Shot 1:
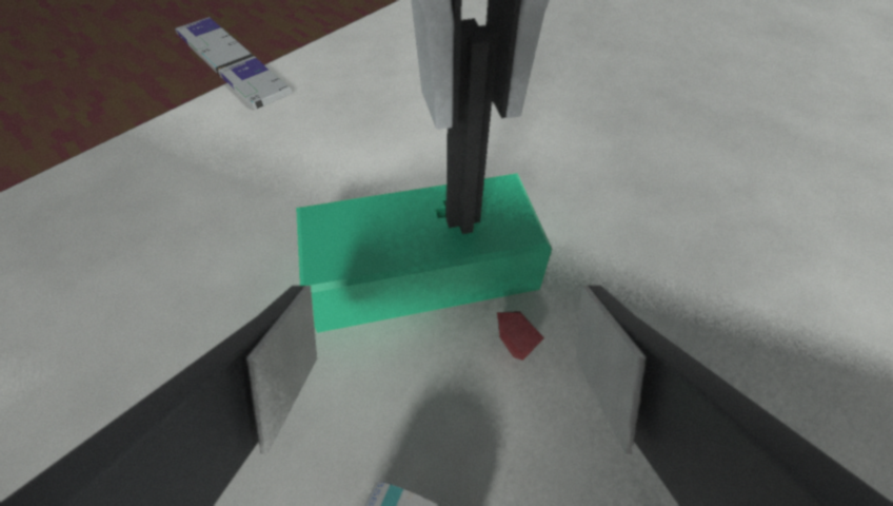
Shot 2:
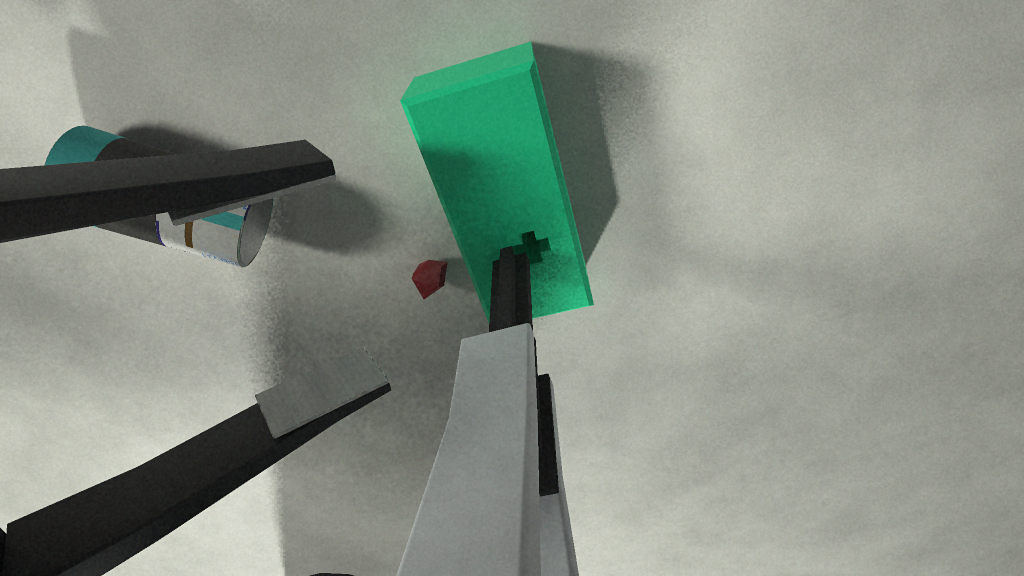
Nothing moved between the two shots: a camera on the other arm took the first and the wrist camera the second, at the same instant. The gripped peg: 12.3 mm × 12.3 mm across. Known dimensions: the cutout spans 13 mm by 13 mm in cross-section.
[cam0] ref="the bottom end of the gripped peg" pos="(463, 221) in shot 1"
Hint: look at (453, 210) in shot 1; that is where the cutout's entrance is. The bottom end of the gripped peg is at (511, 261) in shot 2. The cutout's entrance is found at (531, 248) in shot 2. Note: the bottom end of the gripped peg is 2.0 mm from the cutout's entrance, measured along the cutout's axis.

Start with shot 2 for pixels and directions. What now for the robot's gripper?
Shift the gripped peg 7.4 mm right and 3.8 mm towards the camera. Then push it straight in.
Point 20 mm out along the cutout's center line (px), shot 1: (454, 171)
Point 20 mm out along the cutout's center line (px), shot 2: (533, 281)
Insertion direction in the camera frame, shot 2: [0.00, -0.58, 0.82]
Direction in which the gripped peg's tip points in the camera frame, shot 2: [0.00, -0.58, 0.82]
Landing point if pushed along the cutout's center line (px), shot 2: (511, 258)
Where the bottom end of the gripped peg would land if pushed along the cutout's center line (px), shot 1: (462, 224)
